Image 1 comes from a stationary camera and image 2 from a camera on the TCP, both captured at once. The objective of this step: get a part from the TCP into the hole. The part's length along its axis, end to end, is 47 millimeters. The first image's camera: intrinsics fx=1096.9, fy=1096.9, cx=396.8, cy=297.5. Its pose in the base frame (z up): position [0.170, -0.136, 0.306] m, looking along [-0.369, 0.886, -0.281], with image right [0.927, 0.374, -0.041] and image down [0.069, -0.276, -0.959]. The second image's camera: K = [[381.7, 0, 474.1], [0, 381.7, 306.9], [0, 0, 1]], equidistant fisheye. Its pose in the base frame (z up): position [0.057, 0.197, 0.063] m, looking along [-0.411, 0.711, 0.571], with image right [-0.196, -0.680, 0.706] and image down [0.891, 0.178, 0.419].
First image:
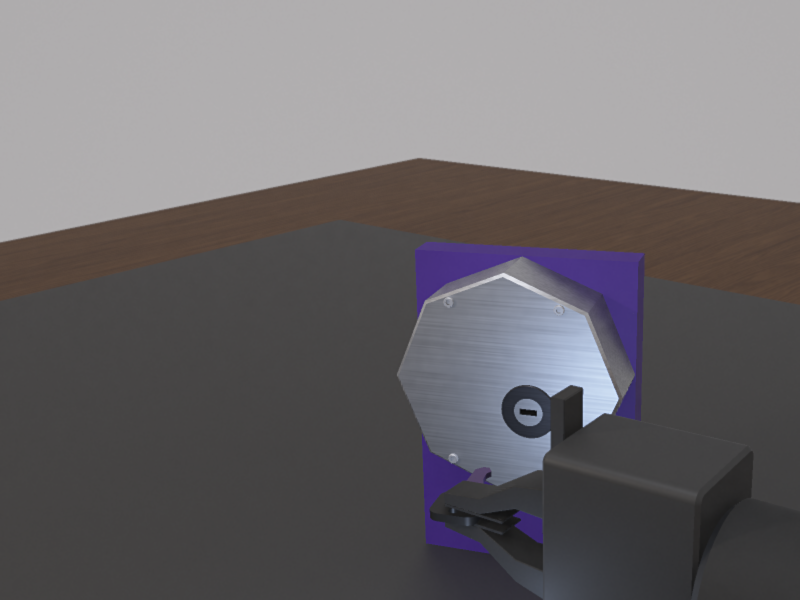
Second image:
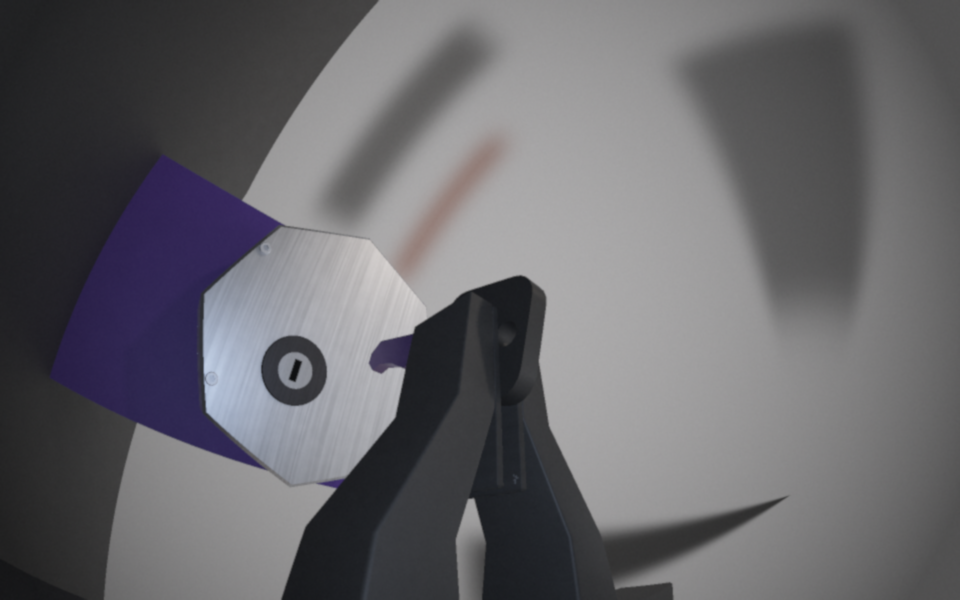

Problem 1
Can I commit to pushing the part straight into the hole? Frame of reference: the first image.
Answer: Yes. It's lined up and straight, so guide it straight in.
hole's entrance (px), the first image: (528, 412)
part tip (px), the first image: (486, 470)
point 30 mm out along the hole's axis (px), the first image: (510, 436)
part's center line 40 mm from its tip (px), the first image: (456, 511)
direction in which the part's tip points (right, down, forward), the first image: [0.38, -0.28, 0.88]
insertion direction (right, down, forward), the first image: [0.37, -0.28, 0.89]
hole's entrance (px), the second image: (295, 370)
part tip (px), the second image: (374, 360)
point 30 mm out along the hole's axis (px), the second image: (321, 367)
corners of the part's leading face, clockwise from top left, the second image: (371, 353), (380, 357), (377, 367), (368, 363)
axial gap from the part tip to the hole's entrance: 67.0 mm
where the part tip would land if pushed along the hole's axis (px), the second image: (295, 370)
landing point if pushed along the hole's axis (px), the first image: (528, 412)
